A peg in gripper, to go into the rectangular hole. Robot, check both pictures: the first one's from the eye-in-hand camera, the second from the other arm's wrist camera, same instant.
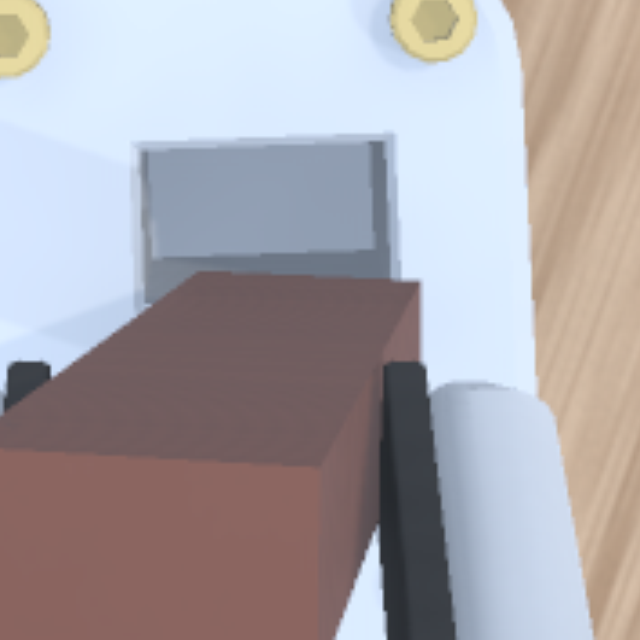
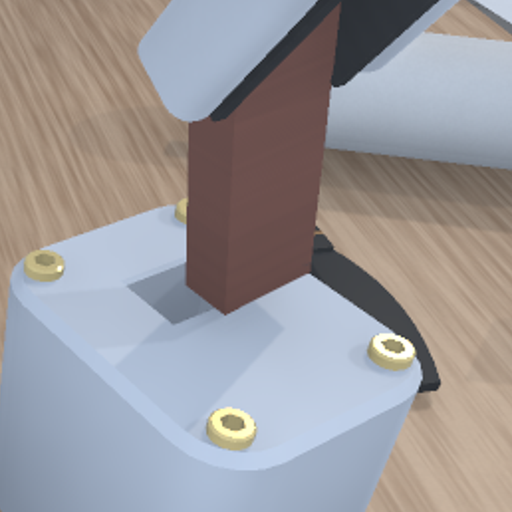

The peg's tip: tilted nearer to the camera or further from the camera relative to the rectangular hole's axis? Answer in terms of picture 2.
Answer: Further

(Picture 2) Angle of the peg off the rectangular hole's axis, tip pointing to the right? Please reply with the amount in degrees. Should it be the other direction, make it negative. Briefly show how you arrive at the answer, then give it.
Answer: Tip at (247, 278)
20 mm back along its center line: (256, 138)
If it were straight, that would be at (286, 135)
The difference has a component of 27.9 px to the left
At about 9.25 px/mm, that's 27.9 / 9.25 = 3.0 mm
Its tail end leans asin(3.0 / 20) = 9° that way, so its tip points to the right
=> 9

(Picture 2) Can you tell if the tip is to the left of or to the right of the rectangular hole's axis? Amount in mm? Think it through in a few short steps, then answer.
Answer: Tip at (247, 278), rectangular hole at (194, 283)
Gap along the axis ≈ 3.9 mm
Pushed straight in, it lands at (240, 304)
Its miss has a component of 49.7 px to the right
Scale that way ≈ 8.06 px/mm
Offset = 49.7 / 8.06 = 6.2 mm
=> 6.2 mm right

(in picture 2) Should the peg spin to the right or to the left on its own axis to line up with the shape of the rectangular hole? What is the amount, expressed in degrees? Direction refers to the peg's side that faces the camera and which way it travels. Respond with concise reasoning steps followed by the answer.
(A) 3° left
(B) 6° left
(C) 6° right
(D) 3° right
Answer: Across its tip, its midline runs from (204, 300) to (288, 258)
Matched to the rectangular hole, that would run from (206, 301) to (286, 257)
So it's rolled about 3° to the left
=> D

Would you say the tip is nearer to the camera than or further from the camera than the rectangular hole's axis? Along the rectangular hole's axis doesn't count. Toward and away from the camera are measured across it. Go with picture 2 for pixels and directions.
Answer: Nearer

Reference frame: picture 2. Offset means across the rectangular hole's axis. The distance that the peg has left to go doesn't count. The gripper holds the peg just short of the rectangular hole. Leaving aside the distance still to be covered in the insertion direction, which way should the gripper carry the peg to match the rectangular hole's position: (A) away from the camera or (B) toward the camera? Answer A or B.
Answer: A
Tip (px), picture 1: (308, 340)
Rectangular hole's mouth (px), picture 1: (265, 223)
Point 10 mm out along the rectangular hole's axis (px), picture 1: (269, 253)
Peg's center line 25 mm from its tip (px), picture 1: (247, 418)
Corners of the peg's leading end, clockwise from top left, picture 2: (185, 285), (268, 244), (310, 272), (224, 315)
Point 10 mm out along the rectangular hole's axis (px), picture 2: (209, 218)
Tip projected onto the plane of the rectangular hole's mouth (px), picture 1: (305, 325)

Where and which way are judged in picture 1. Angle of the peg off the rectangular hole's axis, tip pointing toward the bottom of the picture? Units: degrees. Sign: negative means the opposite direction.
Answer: 4

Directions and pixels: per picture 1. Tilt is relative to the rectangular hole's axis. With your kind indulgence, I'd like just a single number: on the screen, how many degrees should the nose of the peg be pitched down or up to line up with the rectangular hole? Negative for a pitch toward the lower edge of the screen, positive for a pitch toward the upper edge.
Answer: +4°
